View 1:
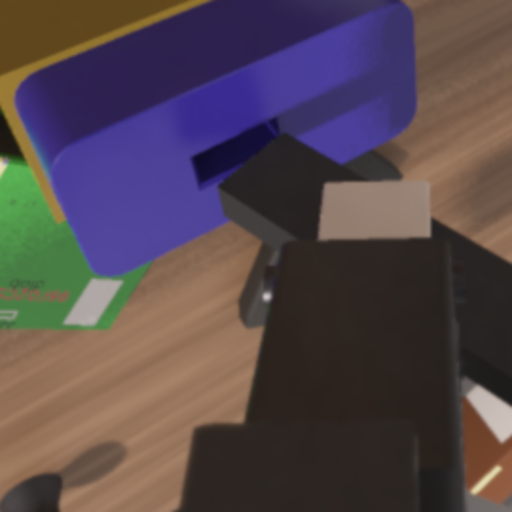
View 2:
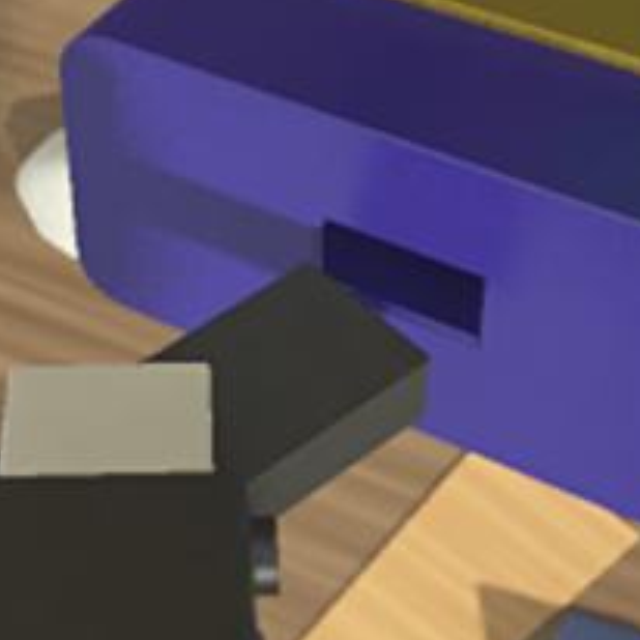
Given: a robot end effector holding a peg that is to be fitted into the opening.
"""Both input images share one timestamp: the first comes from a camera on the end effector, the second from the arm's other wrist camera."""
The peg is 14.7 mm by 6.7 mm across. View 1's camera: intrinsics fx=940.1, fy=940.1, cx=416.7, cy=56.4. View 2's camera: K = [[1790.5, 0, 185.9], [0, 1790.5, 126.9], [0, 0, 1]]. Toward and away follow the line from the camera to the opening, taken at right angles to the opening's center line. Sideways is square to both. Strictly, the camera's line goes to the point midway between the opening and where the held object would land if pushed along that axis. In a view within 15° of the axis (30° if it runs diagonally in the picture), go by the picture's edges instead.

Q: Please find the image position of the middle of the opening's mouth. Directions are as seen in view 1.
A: (240, 152)
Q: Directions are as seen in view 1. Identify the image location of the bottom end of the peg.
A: (250, 170)
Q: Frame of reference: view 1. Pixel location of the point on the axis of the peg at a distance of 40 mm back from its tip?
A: (453, 296)
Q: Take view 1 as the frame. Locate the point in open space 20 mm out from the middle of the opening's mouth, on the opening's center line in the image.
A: (299, 233)
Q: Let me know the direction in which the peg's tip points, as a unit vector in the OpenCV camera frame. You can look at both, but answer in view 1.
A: [-0.79, -0.38, 0.48]
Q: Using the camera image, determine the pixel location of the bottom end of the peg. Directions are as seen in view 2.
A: (373, 331)
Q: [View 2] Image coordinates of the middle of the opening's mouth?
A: (394, 281)
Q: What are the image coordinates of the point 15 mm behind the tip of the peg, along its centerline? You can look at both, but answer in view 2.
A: (236, 420)
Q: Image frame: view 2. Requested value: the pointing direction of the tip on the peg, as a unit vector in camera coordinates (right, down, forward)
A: [0.78, -0.42, 0.47]
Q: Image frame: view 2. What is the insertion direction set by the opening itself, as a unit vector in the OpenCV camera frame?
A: [0.54, -0.52, 0.66]
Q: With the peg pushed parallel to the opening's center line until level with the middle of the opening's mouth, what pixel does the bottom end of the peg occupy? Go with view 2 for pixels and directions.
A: (402, 294)
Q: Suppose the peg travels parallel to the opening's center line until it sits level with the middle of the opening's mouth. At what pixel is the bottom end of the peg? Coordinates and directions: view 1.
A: (235, 149)
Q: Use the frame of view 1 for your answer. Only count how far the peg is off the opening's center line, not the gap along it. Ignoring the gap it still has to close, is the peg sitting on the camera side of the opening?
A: Yes
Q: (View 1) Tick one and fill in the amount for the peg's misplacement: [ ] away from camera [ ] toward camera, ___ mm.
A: Toward camera, 1.3 mm
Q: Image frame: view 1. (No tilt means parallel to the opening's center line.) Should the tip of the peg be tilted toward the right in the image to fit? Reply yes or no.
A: yes
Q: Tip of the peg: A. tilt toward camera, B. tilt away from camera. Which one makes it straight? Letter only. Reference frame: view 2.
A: B
